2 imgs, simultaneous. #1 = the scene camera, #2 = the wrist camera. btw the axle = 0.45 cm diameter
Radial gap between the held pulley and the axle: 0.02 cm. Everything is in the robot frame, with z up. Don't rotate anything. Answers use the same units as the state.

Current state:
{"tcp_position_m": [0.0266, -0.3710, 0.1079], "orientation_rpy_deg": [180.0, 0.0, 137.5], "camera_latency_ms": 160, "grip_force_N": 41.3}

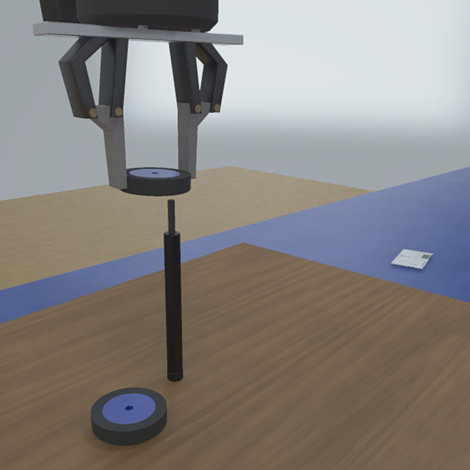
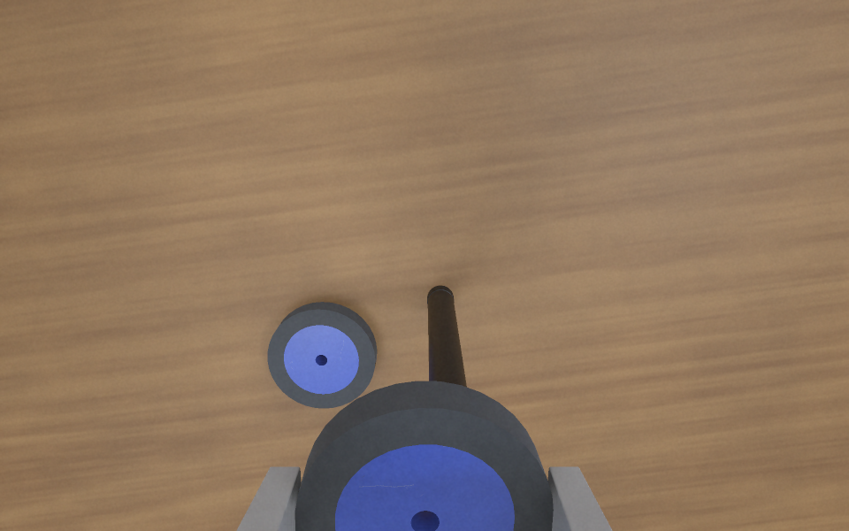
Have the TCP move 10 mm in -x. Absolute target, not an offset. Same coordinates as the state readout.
[0.0166, -0.3710, 0.1079]

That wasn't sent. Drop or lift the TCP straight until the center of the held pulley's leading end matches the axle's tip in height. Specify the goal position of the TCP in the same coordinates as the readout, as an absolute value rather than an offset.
[0.0266, -0.3710, 0.1014]
